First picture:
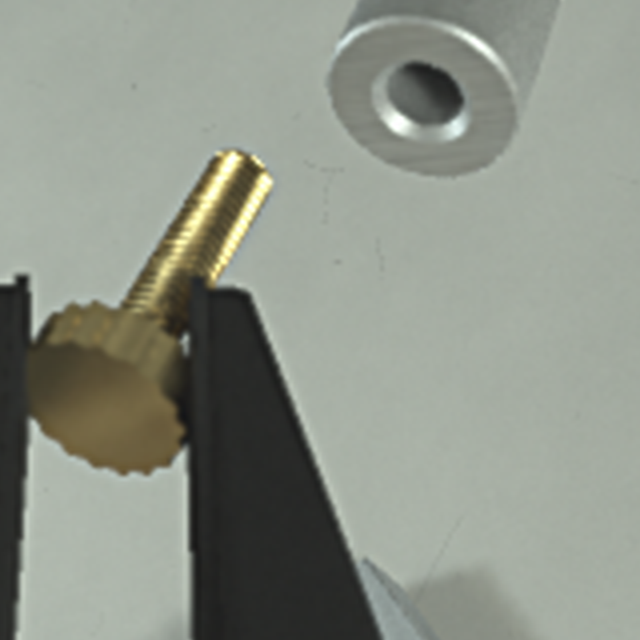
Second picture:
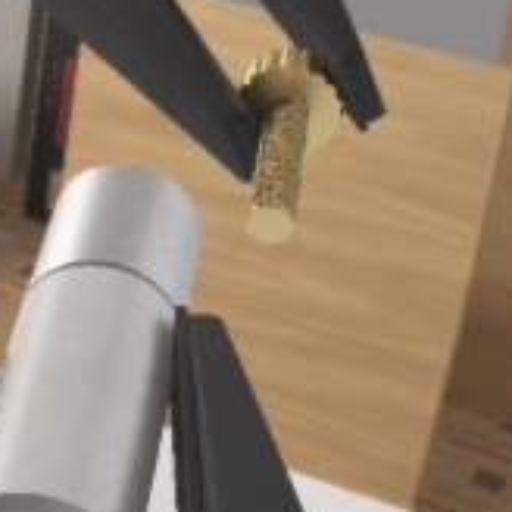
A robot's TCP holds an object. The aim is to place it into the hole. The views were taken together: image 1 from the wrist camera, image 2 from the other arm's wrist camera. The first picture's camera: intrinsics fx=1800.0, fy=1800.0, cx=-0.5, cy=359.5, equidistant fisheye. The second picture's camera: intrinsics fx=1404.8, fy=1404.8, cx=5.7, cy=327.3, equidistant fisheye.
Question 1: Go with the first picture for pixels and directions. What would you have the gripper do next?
Swing the object's rear end 3° to the right, pivoting on its tip. Move the object 11.6 mm to the right and 11.6 mm toward the viewer. Then push it straight in.
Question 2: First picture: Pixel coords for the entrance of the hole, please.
(421, 101)
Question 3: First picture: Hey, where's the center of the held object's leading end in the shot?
(241, 174)
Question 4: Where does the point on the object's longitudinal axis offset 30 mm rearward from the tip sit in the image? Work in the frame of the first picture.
(97, 409)
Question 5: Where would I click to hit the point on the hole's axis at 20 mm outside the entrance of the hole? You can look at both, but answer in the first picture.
(358, 258)
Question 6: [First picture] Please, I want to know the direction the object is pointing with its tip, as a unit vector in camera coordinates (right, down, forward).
[0.45, -0.67, 0.59]
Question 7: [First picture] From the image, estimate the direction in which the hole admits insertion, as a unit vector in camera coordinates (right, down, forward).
[0.40, -0.70, 0.59]
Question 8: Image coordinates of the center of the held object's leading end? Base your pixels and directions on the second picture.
(269, 225)
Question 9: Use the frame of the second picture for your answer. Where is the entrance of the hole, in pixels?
(127, 225)
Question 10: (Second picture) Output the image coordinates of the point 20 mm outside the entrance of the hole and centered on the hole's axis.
(150, 136)
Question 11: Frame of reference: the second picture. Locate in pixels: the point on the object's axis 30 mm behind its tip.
(292, 93)
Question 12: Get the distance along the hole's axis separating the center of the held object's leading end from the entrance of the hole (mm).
5.5 mm
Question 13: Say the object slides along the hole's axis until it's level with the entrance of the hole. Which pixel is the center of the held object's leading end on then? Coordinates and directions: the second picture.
(266, 252)
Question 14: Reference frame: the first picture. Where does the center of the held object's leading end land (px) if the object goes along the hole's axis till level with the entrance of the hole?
(260, 135)
